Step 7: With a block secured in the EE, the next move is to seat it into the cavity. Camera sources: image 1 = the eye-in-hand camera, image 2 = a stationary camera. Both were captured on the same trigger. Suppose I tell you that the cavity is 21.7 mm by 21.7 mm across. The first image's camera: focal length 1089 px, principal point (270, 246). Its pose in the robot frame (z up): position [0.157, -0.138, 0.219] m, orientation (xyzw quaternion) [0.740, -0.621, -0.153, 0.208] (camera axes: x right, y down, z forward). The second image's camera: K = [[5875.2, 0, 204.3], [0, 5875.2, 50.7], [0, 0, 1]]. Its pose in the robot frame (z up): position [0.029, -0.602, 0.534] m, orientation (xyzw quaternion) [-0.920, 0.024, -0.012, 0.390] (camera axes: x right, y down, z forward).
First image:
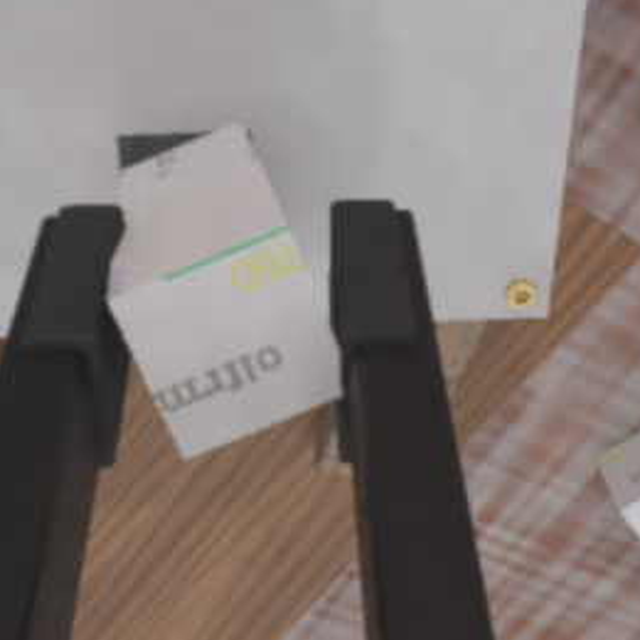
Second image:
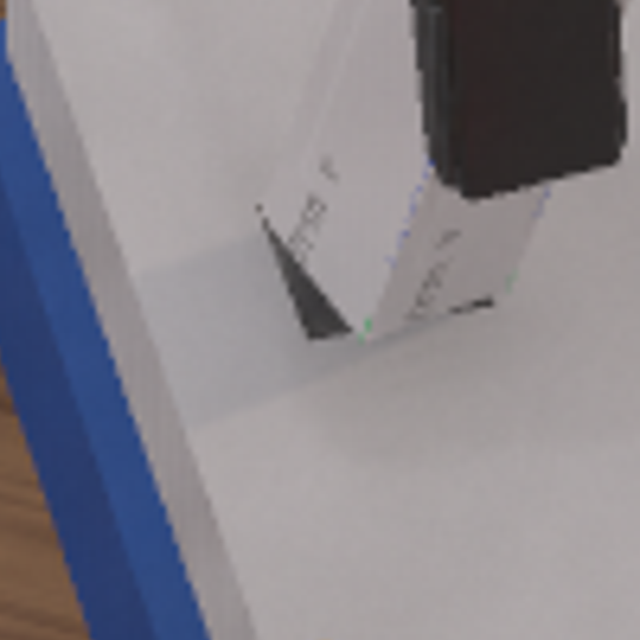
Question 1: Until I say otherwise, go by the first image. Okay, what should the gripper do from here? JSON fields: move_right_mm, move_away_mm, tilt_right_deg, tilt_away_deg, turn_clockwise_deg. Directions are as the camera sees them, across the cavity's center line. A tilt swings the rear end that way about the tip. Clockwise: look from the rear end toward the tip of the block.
{"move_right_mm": -3.1, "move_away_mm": 0.4, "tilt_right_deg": -3, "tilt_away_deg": 13, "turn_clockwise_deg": 20}
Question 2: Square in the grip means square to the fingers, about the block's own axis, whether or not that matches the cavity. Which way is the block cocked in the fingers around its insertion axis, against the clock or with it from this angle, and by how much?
Against the clock, 21°
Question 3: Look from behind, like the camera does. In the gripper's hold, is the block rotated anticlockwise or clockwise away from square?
It's rotated anticlockwise by 21 degrees.
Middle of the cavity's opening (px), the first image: (188, 193)
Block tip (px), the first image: (206, 202)
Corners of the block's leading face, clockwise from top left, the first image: (122, 170), (241, 120), (288, 234), (173, 282)
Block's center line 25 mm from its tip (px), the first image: (215, 247)
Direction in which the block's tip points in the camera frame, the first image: [-0.10, -0.29, 0.95]
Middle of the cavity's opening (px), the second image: (374, 255)
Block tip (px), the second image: (383, 251)
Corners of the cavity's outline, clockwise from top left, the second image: (256, 206), (439, 171), (495, 305), (307, 341)
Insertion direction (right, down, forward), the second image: [0.00, 0.72, 0.70]
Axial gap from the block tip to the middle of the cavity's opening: 3.8 mm
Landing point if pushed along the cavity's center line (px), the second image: (383, 274)
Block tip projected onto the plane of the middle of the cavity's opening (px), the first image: (207, 192)
